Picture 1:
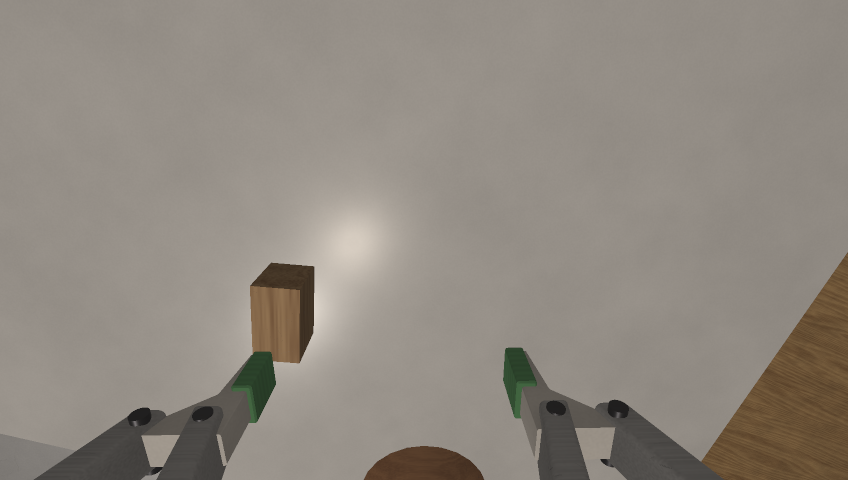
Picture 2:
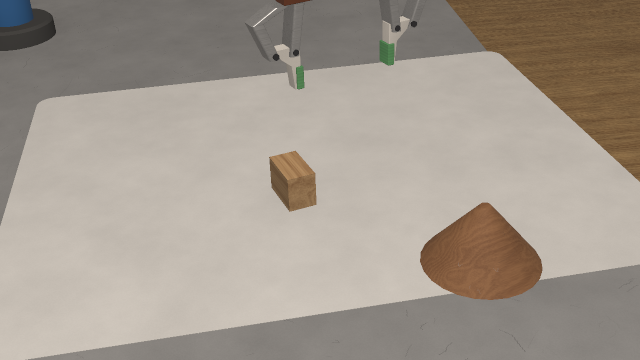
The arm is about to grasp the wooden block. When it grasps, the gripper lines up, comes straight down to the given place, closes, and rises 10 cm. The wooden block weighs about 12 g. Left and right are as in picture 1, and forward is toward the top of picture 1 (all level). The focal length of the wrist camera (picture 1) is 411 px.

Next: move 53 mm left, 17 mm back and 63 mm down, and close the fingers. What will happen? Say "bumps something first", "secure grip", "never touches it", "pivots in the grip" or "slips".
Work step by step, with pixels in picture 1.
Open fingertips: [208, 315] and [361, 313]
Their height above the table: 15 mm
Way in: clear.
The fingers overlap it by 11 mm from their tips.
Width at the pads: 21 mm
Once gripped, the pads press on it head-on.
Weight: about 12 g
Center of mass: [284, 311], 1 mm horizontally from the middle of where it's gripped
The pads can hold that.
Answer: secure grip

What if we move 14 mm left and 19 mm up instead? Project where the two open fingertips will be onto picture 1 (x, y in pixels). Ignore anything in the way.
[197, 412] and [465, 408]

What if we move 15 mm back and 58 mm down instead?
[320, 317] and [476, 315]

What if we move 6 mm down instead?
[280, 356] and [500, 353]
